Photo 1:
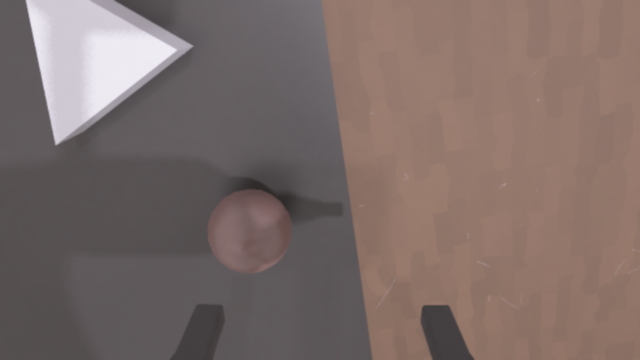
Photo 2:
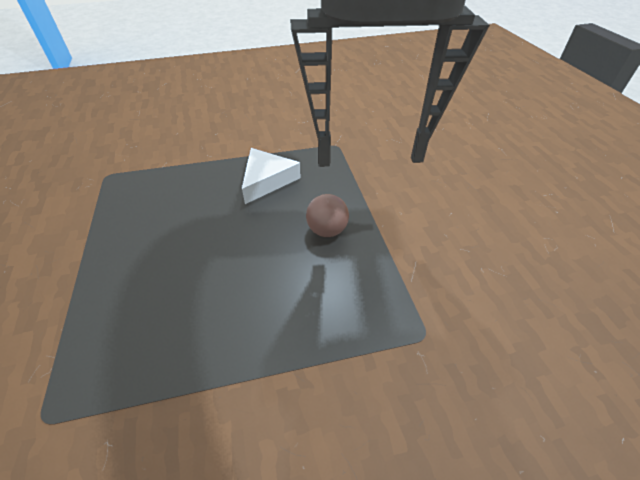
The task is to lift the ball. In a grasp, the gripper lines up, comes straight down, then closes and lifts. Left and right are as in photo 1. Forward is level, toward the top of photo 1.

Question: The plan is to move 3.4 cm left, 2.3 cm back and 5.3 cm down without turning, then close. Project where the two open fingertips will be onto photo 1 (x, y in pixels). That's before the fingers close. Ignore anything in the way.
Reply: [185, 272] and [322, 272]

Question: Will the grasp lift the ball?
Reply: No

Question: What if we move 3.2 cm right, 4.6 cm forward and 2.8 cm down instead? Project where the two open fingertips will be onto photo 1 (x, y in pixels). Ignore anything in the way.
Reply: [316, 160] and [501, 160]

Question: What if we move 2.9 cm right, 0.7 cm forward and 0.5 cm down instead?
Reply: [309, 288] and [503, 289]

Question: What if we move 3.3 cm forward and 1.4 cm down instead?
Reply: [224, 207] and [421, 208]

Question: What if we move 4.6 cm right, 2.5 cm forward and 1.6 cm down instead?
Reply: [355, 227] and [545, 227]

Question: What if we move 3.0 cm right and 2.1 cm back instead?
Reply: [312, 358] and [497, 359]

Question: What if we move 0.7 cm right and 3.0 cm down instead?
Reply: [257, 262] and [420, 263]

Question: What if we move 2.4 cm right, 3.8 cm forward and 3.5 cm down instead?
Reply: [296, 172] and [470, 172]
